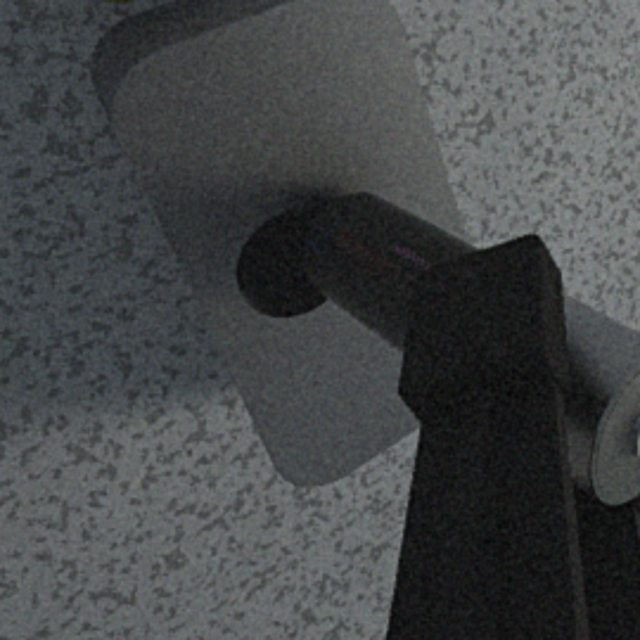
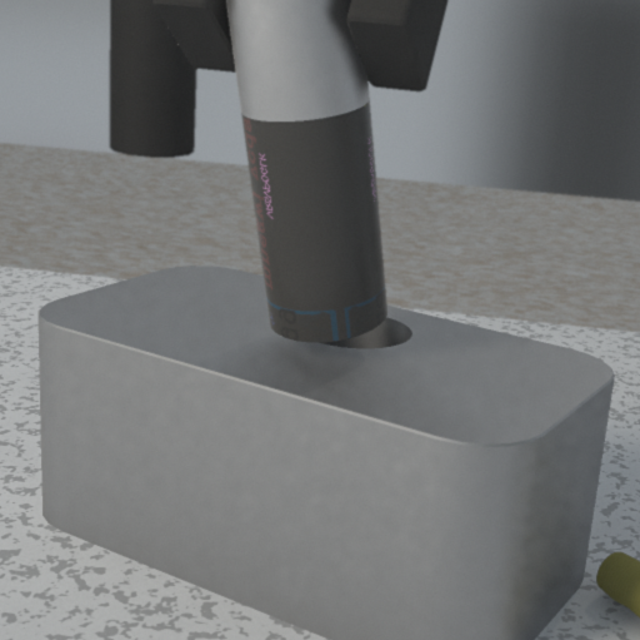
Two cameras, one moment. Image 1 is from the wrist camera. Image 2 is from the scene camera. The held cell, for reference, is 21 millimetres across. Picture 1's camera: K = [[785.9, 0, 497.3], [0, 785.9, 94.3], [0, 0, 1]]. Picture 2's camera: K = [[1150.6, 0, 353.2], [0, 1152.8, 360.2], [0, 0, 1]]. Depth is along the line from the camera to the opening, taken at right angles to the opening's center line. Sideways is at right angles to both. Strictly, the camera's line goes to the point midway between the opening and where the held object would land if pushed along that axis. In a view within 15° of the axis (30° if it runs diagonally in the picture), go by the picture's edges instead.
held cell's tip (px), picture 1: (350, 244)
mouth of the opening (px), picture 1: (295, 264)
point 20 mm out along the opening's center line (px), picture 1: (330, 309)
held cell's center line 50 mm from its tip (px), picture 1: (535, 359)
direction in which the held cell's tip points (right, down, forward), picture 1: [-0.68, -0.21, 0.71]
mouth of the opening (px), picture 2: (353, 329)
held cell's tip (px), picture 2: (328, 318)
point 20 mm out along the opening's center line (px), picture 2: (360, 223)
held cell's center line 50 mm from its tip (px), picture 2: (297, 29)
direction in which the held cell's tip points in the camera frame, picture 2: [0.09, 0.89, 0.44]
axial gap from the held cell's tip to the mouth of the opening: 4.7 mm
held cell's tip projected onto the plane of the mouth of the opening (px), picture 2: (327, 343)
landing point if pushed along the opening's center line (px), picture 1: (342, 235)
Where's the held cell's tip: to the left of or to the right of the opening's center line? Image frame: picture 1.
right
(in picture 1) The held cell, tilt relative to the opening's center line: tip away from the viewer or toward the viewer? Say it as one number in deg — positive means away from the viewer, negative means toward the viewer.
-7
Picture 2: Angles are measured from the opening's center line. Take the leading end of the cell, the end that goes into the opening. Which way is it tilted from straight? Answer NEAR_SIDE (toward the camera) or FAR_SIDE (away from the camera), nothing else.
FAR_SIDE
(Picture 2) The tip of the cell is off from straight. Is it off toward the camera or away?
away
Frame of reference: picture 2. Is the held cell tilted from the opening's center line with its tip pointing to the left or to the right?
right
